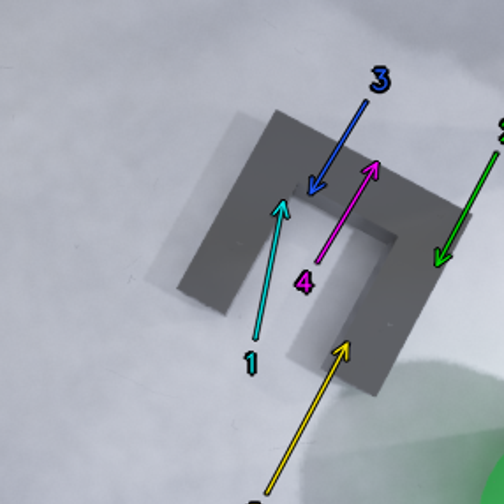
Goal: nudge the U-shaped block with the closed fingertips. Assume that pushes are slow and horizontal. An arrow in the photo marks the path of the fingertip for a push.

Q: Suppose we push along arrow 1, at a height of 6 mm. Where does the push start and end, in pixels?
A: From (255, 338) to (283, 202)

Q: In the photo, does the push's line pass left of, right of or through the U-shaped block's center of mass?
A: Left of it

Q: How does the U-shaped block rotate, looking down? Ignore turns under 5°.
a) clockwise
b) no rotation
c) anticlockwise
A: a
